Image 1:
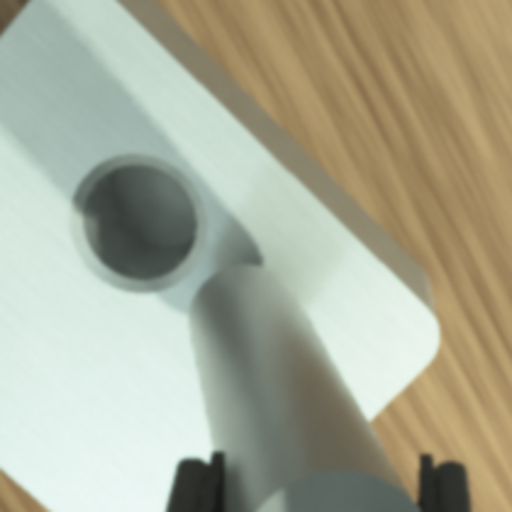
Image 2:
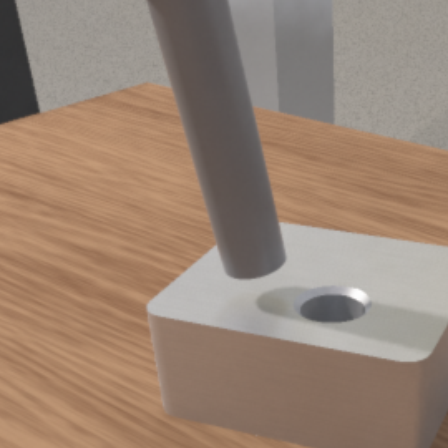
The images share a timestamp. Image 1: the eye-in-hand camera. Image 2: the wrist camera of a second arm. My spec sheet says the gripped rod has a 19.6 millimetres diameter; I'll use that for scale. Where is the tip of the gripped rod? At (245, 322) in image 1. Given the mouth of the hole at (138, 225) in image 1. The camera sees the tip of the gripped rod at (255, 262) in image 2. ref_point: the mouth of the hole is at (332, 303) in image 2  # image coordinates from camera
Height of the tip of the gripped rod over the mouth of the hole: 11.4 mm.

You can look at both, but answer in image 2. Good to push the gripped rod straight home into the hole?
Not yet. Tilt the gripped rod's rear end 8.6 degrees right and 4.1 degrees away from the camera, pivoting on its tip. Move the gripped rod 22.9 mm right and 7.0 mm towards the camera. Then guide it straight in.
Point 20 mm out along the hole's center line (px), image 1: (119, 247)
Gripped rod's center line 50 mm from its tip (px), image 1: (276, 404)
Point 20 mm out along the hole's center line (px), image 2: (331, 242)
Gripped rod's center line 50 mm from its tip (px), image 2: (212, 96)
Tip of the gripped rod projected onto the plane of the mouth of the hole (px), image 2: (257, 296)
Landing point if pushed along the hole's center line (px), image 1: (250, 306)
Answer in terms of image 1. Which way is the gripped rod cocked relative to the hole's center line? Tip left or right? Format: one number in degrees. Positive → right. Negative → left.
-9.5
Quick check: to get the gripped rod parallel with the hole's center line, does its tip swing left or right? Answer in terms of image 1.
Right
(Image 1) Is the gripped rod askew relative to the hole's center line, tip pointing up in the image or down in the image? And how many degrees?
Down, 1.0 degrees
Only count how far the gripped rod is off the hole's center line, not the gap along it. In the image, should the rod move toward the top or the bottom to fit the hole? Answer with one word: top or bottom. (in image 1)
top
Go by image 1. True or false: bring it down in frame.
False
